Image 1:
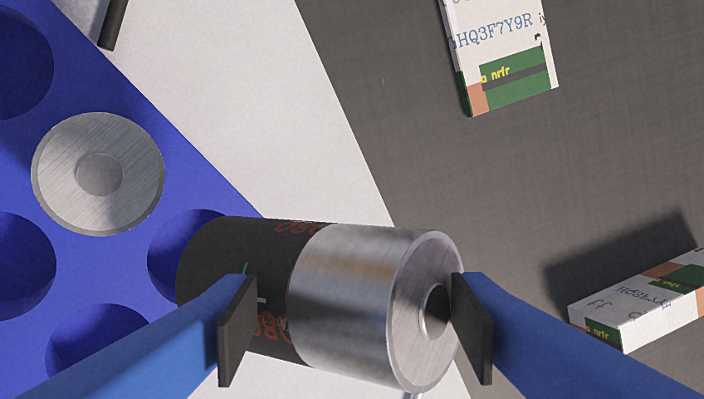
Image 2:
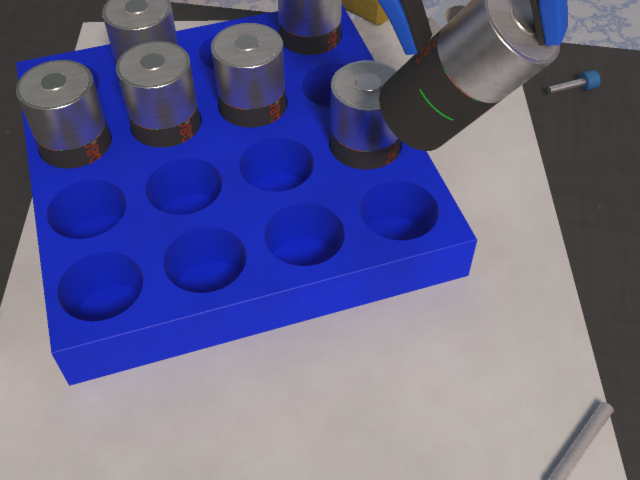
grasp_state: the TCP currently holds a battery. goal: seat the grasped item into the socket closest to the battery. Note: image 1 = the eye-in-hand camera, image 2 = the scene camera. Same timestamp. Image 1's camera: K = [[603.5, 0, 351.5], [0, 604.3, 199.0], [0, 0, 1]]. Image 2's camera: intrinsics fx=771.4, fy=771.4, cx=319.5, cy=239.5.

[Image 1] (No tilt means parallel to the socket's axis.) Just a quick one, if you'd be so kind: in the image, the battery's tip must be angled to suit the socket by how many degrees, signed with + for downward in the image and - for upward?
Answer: -1.9°
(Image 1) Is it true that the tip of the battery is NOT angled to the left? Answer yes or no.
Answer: no
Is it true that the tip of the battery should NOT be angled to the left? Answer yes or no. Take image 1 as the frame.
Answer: yes
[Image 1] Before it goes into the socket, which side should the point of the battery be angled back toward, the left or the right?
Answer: It should be angled back toward the right.
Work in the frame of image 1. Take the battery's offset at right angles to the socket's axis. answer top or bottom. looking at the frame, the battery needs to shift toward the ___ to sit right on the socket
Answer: bottom
